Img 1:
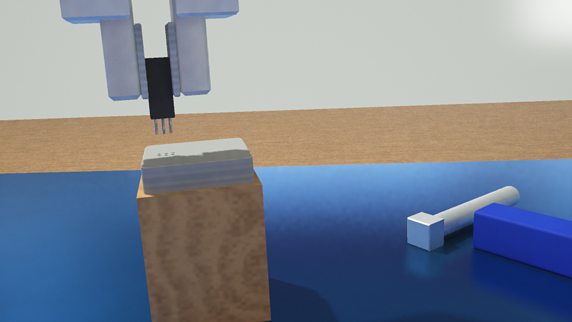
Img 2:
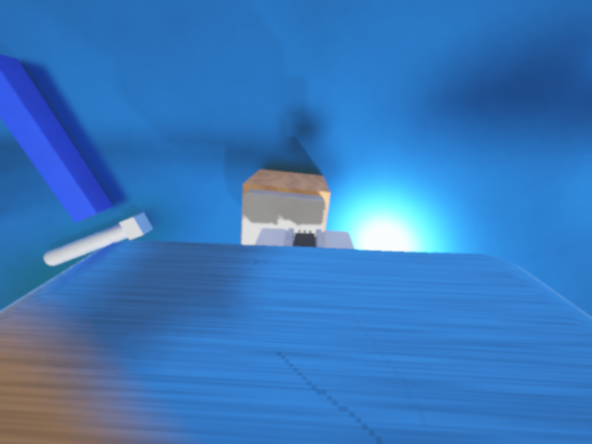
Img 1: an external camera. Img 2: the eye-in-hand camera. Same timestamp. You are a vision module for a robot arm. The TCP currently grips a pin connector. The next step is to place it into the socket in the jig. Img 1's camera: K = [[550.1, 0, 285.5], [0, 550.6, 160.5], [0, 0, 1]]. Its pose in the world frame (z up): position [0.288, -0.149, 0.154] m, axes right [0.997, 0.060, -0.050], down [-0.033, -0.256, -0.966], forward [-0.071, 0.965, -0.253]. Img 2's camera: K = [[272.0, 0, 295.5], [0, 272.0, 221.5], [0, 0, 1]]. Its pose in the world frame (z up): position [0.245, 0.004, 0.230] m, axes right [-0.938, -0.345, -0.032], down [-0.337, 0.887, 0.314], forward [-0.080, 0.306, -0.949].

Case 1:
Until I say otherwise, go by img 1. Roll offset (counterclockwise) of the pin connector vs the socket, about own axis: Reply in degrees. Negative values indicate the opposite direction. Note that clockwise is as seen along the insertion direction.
4

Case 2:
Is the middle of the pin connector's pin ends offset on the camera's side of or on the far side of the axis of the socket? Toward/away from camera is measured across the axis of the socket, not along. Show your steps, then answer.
Img 1: tip at x=164, y=133, socket at x=166, y=154
Img 2: tip at x=304, y=233, socket at x=304, y=233
Let g be the gap along the axis, d the offset away from img 1's camera, and s the offset to the right in img 1
s ≈ 0.0 mm
In img 1 it looks 7.6 mm out along the axis: 0.97 g + 0.22 d = 7.6
In img 2 it looks 0.1 mm out along the axis: 0.35 g + 0.93 d - 0.06 s = 0.1
Solving: g = 8.5 mm, d = -3.1 mm
Answer: Camera's side

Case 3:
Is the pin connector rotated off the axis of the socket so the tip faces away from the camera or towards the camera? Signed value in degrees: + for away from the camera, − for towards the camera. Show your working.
If it were straight, the pin connector would be seen about 79° from end-on
It's seen about 82° from end-on
Its rear end leans 82 - 79 = 3° away from the camera, so its tip points towards the camera
Answer: -3
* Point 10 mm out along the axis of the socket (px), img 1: x=163, y=127
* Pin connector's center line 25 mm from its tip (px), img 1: x=157, y=64
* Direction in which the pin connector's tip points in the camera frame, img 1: [0.05, 0.98, 0.21]
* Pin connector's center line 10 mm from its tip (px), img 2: x=304, y=243
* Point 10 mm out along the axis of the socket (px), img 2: x=304, y=241
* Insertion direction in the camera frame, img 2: [0.03, -0.31, 0.95]
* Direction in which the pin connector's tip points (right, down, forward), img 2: [0.05, -0.36, 0.93]
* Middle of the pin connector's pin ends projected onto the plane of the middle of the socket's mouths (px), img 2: x=304, y=227
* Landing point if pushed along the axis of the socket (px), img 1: x=166, y=156
